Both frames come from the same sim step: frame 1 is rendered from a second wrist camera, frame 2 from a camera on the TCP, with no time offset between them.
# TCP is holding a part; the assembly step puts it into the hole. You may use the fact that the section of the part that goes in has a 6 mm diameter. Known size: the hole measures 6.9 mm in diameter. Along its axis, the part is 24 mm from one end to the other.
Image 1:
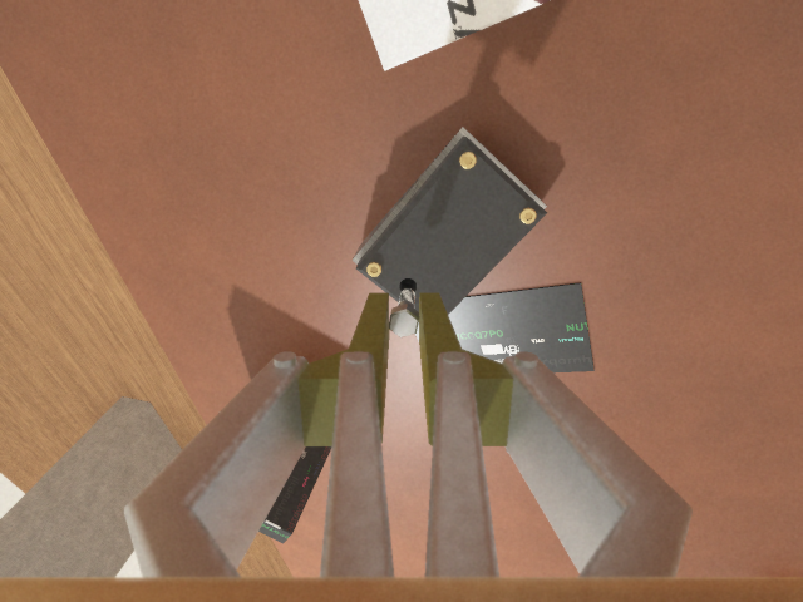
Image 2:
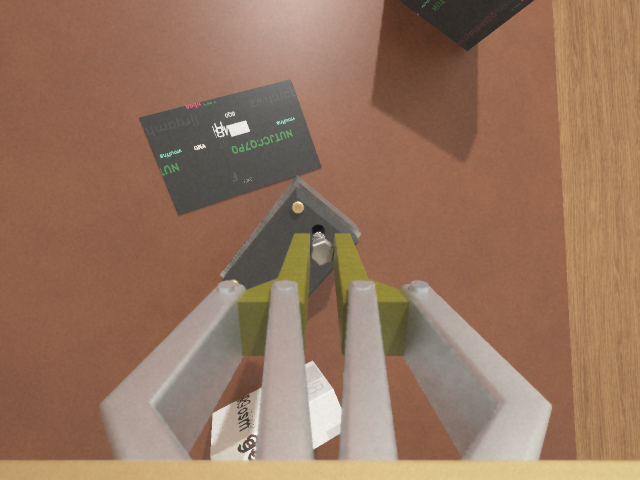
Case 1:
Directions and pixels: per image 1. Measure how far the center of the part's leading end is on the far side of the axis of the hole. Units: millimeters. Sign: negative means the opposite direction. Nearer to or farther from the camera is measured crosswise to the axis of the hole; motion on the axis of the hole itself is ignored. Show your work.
Image 1: tip at (408, 295), hole at (408, 286)
Image 2: tip at (318, 238), hole at (318, 231)
Let g be the gap along the axis, d the offset away from image 1's camera, and s the offset to the right in image 1
s ≈ 0.2 mm
In image 1 it looks 3.4 mm out along the axis: 0.34 g + 0.94 d = 3.4
In image 2 it looks 3.4 mm out along the axis: 0.28 g - 0.95 d - 0.16 s = 3.4
Solving: g = 11.0 mm, d = -0.4 mm
Answer: -0.4
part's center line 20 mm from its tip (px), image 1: (404, 319)
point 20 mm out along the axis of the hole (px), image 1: (406, 305)
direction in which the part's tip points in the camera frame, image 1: [0.08, -0.40, 0.91]
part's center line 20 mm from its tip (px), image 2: (321, 250)
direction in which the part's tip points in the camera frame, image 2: [-0.08, -0.27, 0.96]
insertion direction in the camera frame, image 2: [-0.04, -0.30, 0.95]
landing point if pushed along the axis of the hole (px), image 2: (317, 231)
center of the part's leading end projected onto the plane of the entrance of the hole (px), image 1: (408, 285)
